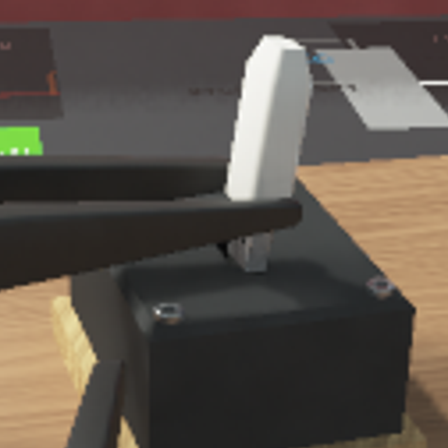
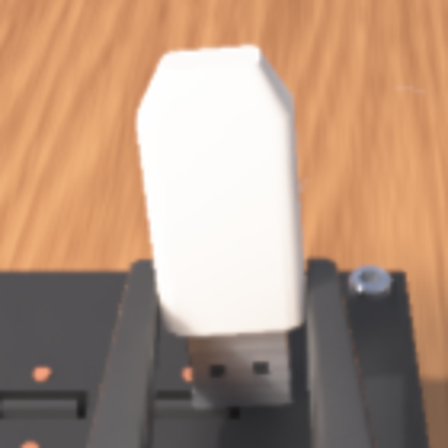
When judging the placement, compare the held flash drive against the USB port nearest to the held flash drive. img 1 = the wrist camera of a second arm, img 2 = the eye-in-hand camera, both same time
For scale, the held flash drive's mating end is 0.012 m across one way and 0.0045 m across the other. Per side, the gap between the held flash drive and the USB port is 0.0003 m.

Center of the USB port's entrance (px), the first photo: (233, 252)
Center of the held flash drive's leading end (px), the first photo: (246, 262)
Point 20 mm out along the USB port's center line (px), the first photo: (236, 162)
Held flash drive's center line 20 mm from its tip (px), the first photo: (262, 167)
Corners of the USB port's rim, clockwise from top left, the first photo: (213, 241), (236, 239), (255, 264), (231, 267)
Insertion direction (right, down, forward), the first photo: [-0.03, 0.86, 0.52]
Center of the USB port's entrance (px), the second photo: (190, 404)
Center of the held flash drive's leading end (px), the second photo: (243, 397)
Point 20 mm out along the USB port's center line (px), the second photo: (185, 281)
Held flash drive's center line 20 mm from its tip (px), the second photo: (229, 257)
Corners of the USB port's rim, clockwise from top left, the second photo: (140, 390), (240, 390), (240, 419), (138, 419)
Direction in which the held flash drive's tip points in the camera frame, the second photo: [0.10, 0.86, 0.51]
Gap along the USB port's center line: 0.9 mm
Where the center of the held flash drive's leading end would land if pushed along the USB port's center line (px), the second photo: (243, 402)
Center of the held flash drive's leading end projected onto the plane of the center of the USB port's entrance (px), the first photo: (245, 266)

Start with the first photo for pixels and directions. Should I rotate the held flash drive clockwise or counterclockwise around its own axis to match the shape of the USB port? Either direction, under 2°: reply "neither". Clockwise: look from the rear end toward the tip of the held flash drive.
neither

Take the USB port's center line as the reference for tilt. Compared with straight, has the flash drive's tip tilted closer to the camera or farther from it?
Closer to the camera.

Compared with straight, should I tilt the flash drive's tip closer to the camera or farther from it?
Farther from the camera.

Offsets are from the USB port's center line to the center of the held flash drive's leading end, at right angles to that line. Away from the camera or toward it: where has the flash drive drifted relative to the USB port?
Toward it

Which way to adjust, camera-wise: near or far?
Far.

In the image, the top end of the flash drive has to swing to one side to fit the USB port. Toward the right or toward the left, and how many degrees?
Toward the left, 8°

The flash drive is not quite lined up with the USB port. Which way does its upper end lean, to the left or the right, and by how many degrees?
To the right, 8°

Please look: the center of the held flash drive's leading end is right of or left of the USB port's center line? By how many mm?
2.6 mm right

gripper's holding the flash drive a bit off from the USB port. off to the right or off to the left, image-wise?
to the right
